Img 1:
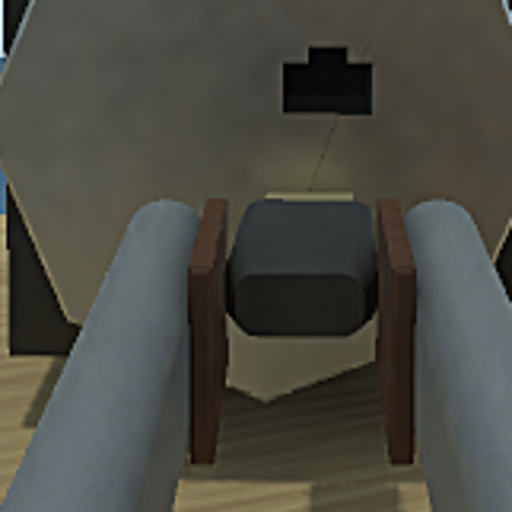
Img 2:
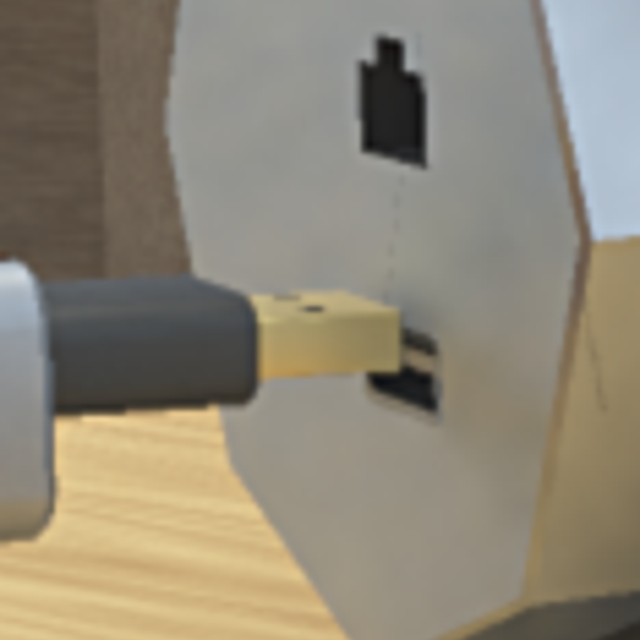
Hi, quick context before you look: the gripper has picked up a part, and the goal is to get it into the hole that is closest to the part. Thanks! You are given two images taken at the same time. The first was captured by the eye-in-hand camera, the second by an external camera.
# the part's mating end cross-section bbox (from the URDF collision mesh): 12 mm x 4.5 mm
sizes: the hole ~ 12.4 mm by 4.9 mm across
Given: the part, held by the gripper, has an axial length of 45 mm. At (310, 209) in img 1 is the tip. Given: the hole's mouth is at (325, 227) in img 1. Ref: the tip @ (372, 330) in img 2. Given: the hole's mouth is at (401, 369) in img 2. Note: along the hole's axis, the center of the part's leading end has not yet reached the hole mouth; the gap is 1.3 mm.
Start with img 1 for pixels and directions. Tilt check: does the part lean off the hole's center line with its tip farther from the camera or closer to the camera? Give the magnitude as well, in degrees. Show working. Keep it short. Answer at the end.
Tip at (310, 209)
30 mm back along its center line: (303, 268)
If it were straight, that would be at (311, 278)
The difference has a component of 10.4 px closer to the camera
At about 8.49 px/mm, that's 10.4 / 8.49 = 1.2 mm
Its back end leans asin(1.2 / 30) = 2° that way, so its tip points farther from the camera
So: farther, 2°
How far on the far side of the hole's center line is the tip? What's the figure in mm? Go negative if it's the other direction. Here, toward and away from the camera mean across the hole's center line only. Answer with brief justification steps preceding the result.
Img 1: tip at (310, 209), hole at (325, 227)
Img 2: tip at (372, 330), hole at (401, 369)
Let g be the gap along the axis, d the offset away from img 1's camera, and s the offset to the right in img 1
s ≈ -1.9 mm
In img 1 it looks -2.5 mm out along the axis: 0.27 g + 0.96 d + 0.02 s = -2.5
In img 2 it looks 1.8 mm out along the axis: 0.91 g + 0.06 d - 0.4 s = 1.8
Solving: g = 1.3 mm, d = -2.9 mm
So: -2.9
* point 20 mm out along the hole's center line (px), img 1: (327, 272)
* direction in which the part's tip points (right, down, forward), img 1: [0.03, -0.11, 0.99]
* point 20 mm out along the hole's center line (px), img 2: (153, 397)
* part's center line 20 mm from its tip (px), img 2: (121, 345)
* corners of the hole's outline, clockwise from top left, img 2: (366, 325), (435, 350), (437, 415), (368, 388)
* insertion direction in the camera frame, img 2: [0.93, -0.06, 0.35]
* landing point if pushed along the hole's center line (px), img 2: (388, 328)
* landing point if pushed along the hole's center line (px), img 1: (310, 207)
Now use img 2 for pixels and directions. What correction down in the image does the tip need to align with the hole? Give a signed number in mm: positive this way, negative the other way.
3.2
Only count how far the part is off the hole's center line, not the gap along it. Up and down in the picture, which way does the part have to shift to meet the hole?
Down
